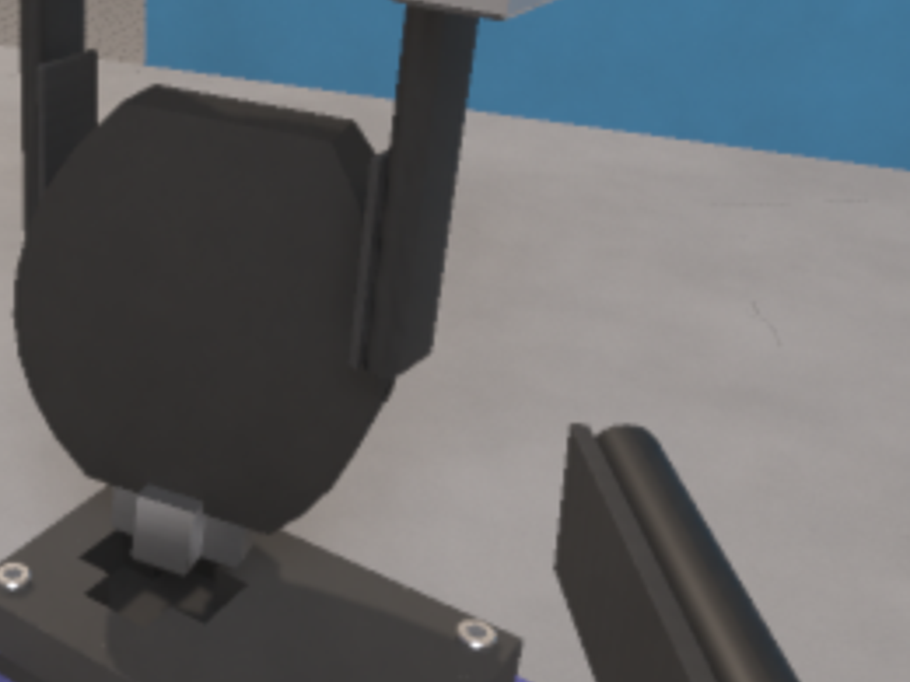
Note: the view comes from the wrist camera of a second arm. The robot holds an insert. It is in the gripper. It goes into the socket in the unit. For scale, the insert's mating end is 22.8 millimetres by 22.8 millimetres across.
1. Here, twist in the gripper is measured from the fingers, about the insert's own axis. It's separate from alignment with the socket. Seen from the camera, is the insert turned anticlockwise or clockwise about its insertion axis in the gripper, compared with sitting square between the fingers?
Anticlockwise
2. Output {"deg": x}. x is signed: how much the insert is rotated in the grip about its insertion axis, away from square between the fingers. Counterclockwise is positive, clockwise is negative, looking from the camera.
{"deg": 18}
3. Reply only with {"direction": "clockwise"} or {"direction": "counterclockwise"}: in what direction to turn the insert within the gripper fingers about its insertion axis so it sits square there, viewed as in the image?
{"direction": "clockwise"}
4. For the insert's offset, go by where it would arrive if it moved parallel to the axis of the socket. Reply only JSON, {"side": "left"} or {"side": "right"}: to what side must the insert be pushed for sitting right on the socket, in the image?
{"side": "left"}
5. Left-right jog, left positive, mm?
3.4 mm
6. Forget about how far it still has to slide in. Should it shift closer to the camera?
Yes
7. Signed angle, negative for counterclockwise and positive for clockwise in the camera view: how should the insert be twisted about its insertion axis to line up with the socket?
14°
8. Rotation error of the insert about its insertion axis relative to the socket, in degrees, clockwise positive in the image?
-14
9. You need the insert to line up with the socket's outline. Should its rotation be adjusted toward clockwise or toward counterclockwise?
It should be adjusted toward clockwise.
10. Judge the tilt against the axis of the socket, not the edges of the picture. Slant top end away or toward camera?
toward
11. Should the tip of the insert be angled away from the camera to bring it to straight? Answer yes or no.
yes
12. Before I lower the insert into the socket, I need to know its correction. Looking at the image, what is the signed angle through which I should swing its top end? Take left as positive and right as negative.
4°
